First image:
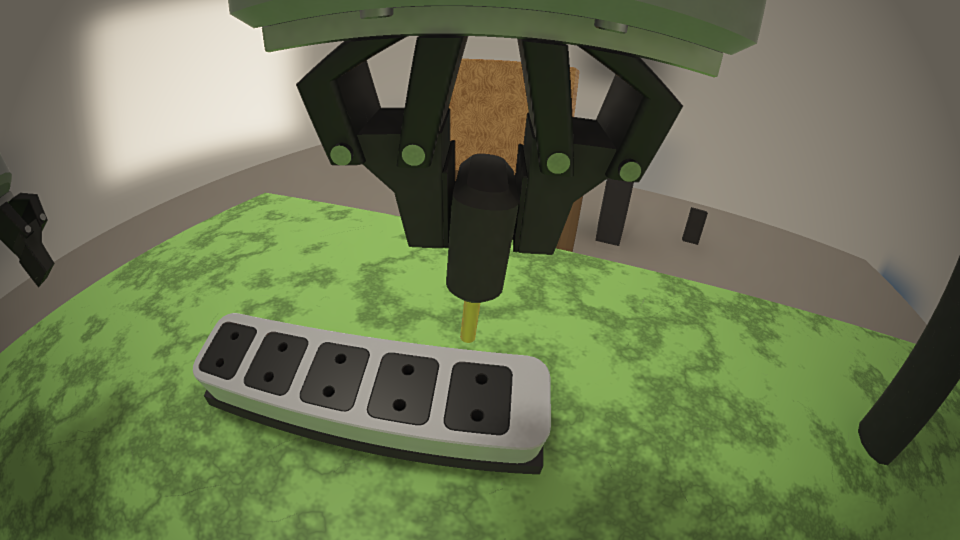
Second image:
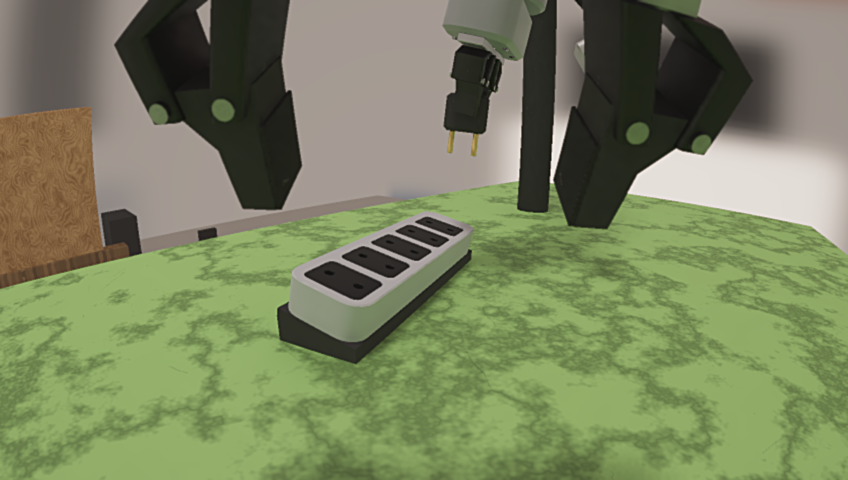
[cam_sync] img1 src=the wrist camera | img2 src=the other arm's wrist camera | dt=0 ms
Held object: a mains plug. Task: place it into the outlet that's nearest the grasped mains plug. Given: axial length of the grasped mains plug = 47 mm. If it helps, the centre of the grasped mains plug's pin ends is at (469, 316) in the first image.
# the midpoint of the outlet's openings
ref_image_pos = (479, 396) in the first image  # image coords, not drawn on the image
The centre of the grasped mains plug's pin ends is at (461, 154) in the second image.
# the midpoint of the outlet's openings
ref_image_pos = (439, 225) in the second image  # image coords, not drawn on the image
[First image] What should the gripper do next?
Swing the mains plug's rear end 4° left and 9° closer to the camera, pivoting on its leading end. Twist it 3° clockwise, as seen from its rear end. Shift the mains plug 5.6 mm right and 3.7 mm farther from the camera. Then guide it straight in.
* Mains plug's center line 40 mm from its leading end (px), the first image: (484, 197)
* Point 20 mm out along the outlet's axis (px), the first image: (481, 375)
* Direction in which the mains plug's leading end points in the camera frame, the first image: [-0.11, 0.82, 0.57]
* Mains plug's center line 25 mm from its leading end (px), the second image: (465, 122)
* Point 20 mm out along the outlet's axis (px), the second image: (445, 203)
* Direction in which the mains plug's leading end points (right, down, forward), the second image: [-0.11, 0.97, 0.23]
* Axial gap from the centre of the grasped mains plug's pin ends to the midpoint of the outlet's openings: 62.2 mm
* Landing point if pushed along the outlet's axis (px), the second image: (441, 228)
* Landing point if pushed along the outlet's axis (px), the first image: (466, 403)
